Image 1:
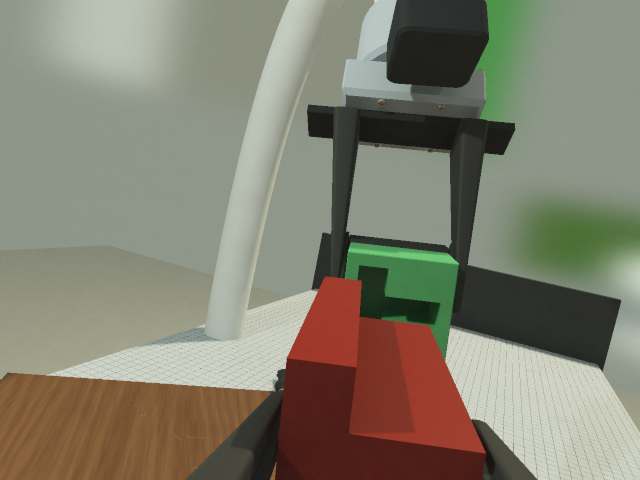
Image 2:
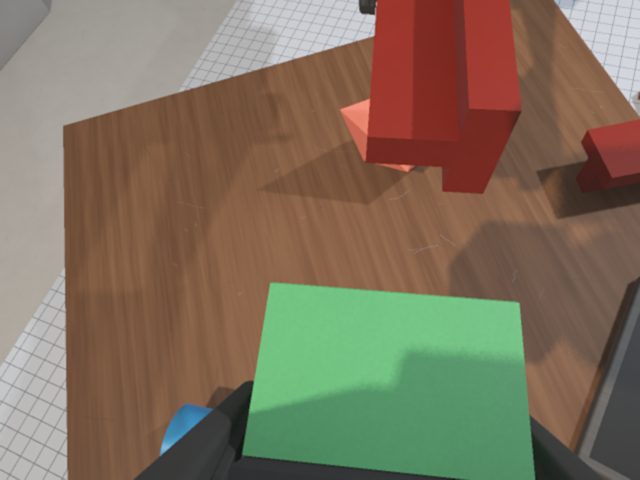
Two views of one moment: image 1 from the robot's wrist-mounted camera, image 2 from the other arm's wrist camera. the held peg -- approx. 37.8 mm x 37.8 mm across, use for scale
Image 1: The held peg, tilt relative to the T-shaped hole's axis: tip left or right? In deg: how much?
0 degrees

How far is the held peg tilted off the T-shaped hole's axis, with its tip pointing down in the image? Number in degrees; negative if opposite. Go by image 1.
1

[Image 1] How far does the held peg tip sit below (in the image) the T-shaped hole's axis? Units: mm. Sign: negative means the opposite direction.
-5.2
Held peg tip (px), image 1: (372, 335)
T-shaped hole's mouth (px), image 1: (396, 311)
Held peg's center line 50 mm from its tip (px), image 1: (375, 395)
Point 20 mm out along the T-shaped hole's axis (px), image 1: (398, 324)
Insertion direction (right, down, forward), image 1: [0.09, -0.13, 0.99]
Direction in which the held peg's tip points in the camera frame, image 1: [0.09, -0.12, 0.99]
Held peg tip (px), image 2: (432, 153)
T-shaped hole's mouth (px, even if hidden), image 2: (383, 329)
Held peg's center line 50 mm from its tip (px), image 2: (431, 32)
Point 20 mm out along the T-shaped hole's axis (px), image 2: (386, 256)
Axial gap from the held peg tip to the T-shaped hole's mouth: 51.8 mm
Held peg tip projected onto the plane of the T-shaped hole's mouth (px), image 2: (432, 328)
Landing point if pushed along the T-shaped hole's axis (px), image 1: (372, 299)

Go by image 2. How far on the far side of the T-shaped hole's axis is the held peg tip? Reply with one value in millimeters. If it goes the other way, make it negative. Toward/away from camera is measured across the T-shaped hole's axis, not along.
-2.7
